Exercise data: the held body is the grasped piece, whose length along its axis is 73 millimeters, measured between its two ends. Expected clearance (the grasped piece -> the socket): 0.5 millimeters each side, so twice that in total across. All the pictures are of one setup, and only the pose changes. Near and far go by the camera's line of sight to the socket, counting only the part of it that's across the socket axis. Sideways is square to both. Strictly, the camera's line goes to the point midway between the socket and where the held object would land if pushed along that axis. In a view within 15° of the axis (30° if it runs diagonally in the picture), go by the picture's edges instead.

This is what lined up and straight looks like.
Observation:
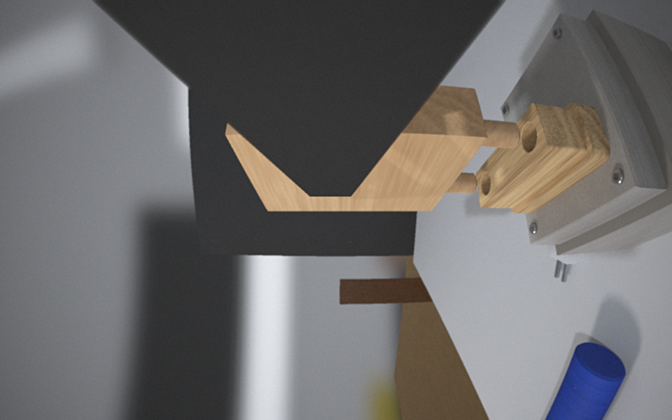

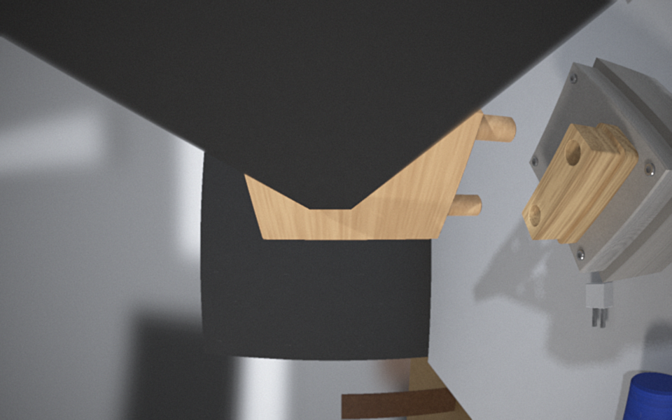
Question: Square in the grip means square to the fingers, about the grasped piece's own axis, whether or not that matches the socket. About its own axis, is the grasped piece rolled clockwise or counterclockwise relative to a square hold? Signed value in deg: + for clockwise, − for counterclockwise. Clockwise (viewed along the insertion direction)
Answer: -20
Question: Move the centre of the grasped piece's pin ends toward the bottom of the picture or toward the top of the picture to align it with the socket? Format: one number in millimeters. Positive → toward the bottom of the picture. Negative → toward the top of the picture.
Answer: +4.3
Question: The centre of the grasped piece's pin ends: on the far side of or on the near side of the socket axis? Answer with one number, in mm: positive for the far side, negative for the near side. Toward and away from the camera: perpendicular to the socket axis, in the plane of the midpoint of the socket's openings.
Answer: -5.1
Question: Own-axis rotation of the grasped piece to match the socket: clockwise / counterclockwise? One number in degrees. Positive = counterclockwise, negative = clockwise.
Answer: 0
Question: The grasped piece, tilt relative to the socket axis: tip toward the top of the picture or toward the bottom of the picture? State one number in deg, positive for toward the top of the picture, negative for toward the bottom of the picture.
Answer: 0
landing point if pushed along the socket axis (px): (561,174)

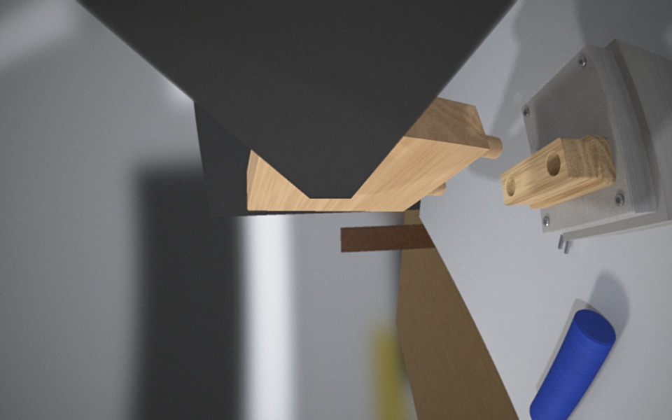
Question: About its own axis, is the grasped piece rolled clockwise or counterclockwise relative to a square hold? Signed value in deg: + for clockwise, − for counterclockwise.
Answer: -1
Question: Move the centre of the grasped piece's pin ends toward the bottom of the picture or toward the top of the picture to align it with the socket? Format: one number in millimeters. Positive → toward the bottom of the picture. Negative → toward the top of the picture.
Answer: +2.7
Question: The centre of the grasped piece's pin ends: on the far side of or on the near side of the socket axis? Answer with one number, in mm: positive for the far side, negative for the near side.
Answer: +0.8
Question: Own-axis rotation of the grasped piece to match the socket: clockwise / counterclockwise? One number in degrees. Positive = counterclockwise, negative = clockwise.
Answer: -9
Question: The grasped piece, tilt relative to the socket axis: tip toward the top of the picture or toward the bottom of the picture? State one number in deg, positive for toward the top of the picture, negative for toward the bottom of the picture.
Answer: -4
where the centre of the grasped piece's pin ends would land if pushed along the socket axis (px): (528,169)

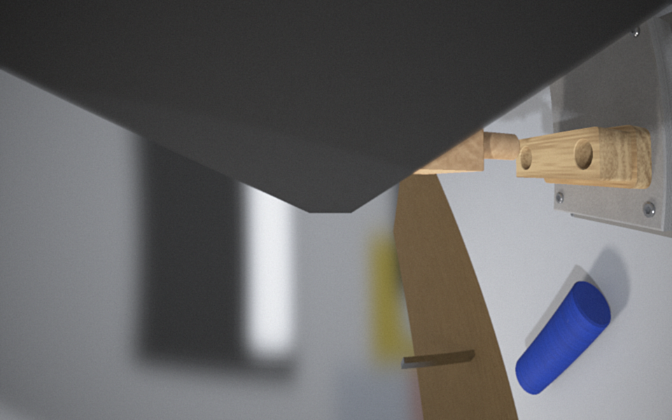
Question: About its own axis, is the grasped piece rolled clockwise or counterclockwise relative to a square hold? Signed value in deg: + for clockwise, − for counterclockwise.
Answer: +25
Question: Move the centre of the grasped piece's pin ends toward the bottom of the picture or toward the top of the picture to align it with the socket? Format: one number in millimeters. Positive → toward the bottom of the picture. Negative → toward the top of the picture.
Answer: +0.6
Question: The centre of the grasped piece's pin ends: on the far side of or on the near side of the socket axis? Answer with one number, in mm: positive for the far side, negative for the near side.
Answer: +7.0
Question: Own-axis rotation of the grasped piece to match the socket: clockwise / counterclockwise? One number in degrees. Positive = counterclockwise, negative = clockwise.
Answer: -1
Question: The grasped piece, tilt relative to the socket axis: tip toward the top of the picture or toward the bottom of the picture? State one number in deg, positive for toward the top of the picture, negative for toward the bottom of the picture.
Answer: -1
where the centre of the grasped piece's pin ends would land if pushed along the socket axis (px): (539,153)

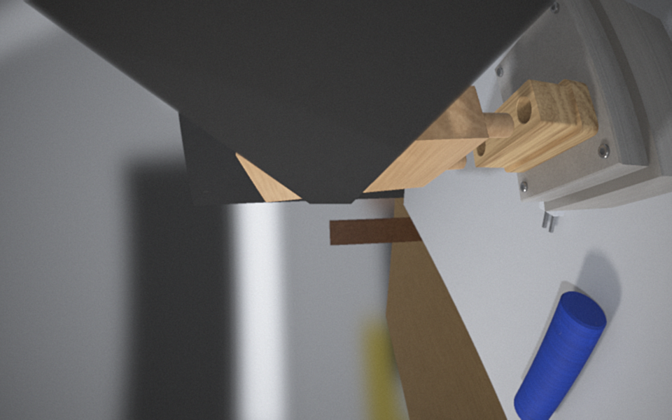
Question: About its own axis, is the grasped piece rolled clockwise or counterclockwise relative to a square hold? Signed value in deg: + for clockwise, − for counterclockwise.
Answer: +10
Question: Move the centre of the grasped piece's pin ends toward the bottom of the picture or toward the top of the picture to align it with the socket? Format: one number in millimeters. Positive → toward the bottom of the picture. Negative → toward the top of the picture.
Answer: -5.2
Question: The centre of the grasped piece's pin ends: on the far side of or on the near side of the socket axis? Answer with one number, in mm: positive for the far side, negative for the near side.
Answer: -1.8
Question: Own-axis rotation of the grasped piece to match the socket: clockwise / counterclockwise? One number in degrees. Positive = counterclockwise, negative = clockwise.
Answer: 0
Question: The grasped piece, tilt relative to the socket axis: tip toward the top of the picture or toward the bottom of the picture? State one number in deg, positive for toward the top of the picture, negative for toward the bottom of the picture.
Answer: +3
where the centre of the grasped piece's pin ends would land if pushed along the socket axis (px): (502,144)

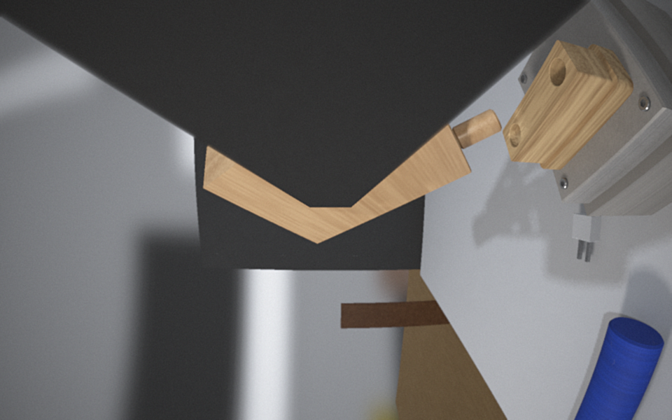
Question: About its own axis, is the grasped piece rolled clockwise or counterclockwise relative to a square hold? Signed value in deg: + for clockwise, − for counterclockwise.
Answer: -5
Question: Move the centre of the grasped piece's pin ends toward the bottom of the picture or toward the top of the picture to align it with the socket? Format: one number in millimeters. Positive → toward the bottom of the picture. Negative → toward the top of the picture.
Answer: +4.7
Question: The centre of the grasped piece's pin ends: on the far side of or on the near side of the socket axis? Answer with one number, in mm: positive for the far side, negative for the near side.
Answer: -14.7
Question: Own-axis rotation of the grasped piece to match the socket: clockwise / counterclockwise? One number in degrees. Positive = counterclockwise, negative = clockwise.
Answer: -4
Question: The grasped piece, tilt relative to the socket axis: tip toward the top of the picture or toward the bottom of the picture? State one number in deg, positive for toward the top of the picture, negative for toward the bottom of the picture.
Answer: +32
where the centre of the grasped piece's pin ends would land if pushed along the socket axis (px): (562,95)

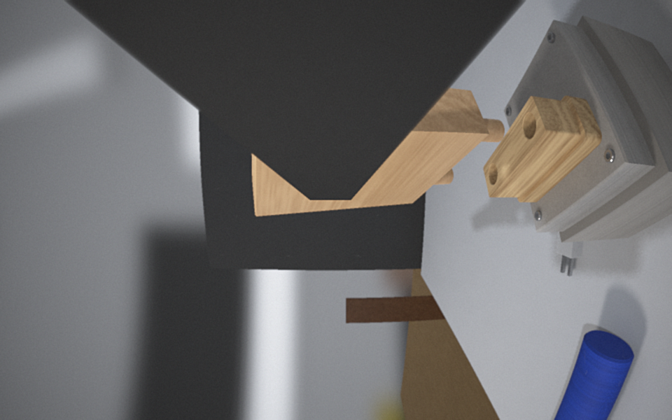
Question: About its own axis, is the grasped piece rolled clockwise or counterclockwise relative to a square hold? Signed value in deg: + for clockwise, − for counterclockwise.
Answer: -1
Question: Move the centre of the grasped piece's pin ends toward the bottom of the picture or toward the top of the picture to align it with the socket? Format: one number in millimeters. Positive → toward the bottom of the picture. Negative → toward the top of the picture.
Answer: -1.5
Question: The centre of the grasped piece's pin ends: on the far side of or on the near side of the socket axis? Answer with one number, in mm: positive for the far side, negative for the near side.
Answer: +2.3
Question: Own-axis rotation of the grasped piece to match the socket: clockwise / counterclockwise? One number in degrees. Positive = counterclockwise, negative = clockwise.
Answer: +4
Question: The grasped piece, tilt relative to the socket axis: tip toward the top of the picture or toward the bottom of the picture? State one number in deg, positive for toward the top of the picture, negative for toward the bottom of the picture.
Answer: +1
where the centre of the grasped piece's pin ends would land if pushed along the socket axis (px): (506,156)

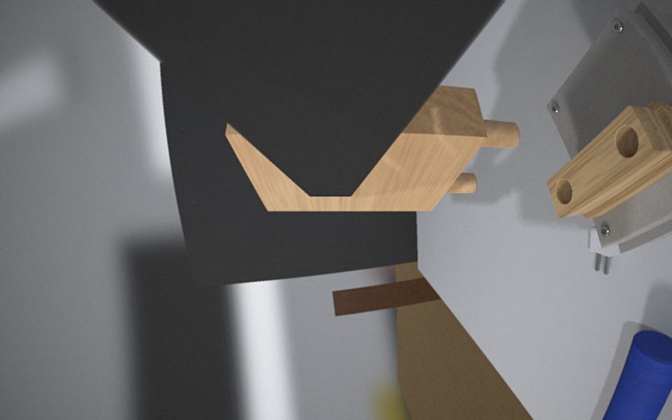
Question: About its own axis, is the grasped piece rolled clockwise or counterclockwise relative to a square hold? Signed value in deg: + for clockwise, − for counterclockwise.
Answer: 0
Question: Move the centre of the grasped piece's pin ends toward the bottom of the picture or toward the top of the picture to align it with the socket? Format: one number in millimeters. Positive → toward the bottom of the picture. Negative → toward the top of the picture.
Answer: +4.6
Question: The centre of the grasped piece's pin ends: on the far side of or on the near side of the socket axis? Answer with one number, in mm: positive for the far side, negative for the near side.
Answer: +20.0
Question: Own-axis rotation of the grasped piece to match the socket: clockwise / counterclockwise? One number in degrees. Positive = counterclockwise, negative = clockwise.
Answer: +2
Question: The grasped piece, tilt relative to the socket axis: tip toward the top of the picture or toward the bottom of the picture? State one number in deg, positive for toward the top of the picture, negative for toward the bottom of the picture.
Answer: -6
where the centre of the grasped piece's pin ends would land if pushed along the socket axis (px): (550,157)
